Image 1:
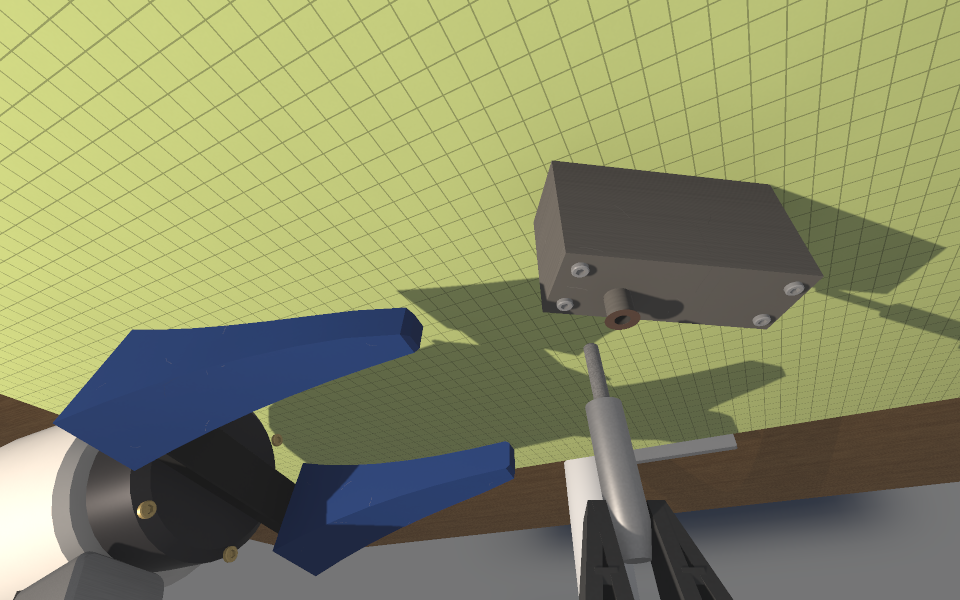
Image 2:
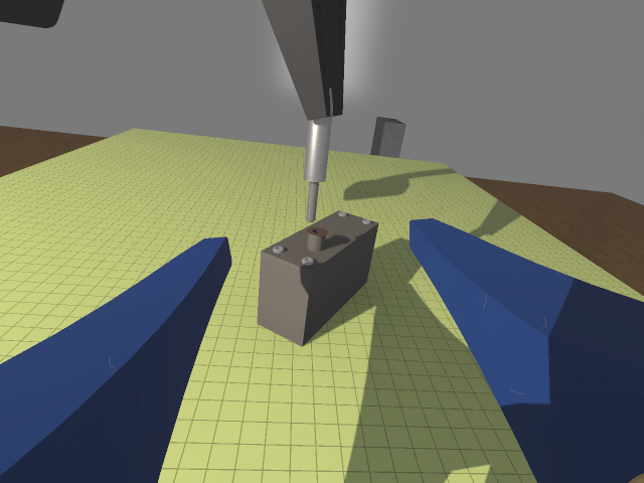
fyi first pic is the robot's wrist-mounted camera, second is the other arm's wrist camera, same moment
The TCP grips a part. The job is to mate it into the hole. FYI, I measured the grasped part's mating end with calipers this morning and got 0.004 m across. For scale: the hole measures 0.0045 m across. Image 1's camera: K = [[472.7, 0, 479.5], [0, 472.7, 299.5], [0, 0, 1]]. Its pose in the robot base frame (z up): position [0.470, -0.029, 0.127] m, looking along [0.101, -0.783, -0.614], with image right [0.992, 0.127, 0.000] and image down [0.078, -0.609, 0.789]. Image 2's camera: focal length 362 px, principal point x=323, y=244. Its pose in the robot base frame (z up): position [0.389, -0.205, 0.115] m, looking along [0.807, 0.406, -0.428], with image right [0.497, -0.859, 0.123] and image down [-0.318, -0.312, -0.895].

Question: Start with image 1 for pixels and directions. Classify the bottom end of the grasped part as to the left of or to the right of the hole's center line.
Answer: Left
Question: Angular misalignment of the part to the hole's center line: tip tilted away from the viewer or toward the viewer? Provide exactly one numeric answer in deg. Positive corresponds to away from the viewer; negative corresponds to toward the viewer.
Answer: 1
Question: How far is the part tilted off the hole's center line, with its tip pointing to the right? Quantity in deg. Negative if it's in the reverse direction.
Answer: -2
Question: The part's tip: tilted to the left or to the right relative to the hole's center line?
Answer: Left
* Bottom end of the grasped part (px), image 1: x=590, y=345
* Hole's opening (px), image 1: x=622, y=319
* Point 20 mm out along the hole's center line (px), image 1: x=636, y=382
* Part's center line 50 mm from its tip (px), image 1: x=634, y=546
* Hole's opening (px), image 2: x=317, y=231
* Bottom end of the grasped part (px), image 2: x=310, y=221
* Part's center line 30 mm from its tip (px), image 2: x=317, y=149
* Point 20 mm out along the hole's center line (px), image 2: x=322, y=189
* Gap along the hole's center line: 8.5 mm
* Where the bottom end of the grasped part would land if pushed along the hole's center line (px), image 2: x=308, y=239
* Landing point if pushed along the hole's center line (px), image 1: x=586, y=320
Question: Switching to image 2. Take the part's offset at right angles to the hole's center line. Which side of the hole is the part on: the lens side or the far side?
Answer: the lens side
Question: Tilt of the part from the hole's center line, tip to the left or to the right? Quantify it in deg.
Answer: Right, 1°
